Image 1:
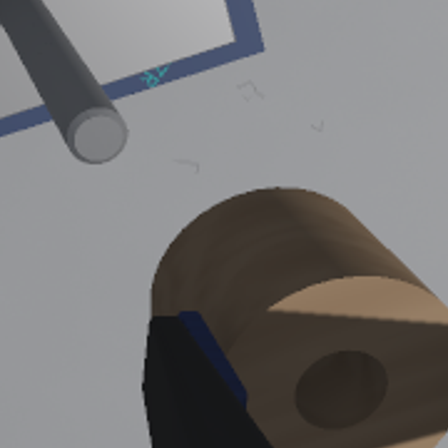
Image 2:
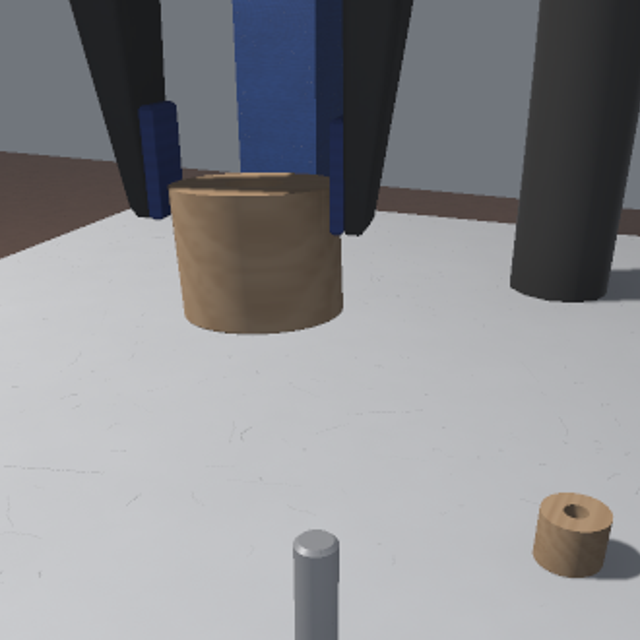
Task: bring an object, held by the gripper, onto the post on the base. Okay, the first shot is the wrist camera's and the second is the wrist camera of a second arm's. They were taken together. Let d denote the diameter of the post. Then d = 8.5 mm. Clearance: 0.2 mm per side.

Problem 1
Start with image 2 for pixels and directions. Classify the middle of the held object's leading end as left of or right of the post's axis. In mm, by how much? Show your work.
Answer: Leading end at (265, 310), post at (316, 539)
Gap along the axis ≈ 42.2 mm
Pushed straight on, it lands at (273, 531)
Its miss has a component of 42.6 px left
Scale that way ≈ 5.49 px/mm
Offset = 42.6 / 5.49 = 7.8 mm
Final answer: 7.8 mm left

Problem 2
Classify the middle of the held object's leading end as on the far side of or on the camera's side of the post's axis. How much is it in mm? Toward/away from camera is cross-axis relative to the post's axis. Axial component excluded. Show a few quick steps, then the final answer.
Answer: Image 2: leading end at (265, 310), post at (316, 539)
Image 1: leading end at (262, 288), post at (98, 138)
Let g be the gap along the axis, d the offset away from image 2's camera, and s the offset to the right in image 2
s ≈ -7.8 mm
In image 2 it looks 36.1 mm out along the axis: 0.82 g + 0.58 d + 0.02 s = 36.1
In image 1 it looks 22.6 mm out along the axis: 0.43 g + 0.87 d - 0.26 s = 22.6
Solving: g = 42.3 mm, d = 2.8 mm
Final answer: 2.8 mm to the far side
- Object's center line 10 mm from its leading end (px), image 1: (300, 338)
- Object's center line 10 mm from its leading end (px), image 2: (259, 246)
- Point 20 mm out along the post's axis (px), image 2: (315, 443)
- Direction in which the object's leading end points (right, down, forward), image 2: [0.00, 0.89, 0.46]
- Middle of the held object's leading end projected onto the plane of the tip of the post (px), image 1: (158, 143)

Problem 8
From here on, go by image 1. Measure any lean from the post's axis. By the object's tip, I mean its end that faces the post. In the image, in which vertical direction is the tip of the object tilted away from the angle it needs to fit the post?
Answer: Up

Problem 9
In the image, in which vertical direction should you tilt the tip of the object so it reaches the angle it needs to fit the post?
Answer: Down
